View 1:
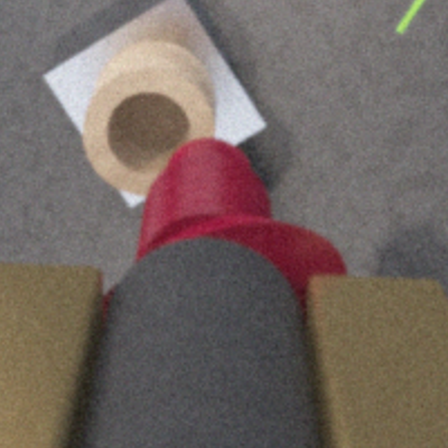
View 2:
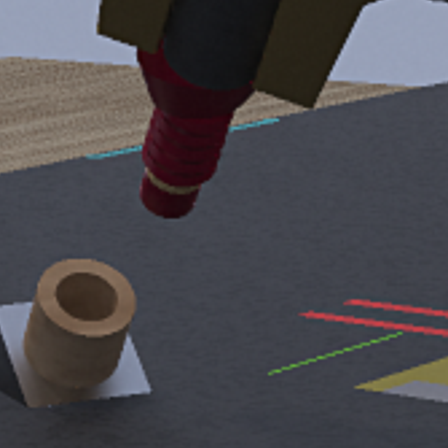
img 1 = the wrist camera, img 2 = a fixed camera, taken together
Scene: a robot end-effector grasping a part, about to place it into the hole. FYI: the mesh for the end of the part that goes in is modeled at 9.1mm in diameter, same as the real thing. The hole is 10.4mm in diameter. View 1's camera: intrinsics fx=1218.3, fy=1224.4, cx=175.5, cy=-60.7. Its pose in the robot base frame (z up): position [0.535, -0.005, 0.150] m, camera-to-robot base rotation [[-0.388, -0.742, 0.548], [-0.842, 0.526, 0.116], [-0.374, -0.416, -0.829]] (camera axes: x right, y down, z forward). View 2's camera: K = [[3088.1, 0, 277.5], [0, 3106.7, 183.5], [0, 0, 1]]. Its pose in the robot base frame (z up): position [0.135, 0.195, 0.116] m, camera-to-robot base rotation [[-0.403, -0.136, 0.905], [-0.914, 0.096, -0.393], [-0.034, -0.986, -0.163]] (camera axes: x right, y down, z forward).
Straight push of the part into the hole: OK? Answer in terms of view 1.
No. Move the part 0.007 m left and 0.004 m to the far side. Then slide it straight in.
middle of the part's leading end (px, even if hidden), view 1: (208,179)
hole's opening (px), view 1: (148,133)
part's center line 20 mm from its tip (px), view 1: (206,261)
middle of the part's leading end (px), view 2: (166,198)
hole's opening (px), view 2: (86,296)
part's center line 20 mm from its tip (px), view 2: (193,111)
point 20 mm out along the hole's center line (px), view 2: (110,215)
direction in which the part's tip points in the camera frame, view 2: [-0.23, 0.67, 0.71]
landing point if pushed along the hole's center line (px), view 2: (135,297)
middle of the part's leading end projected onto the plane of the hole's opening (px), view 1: (210,108)
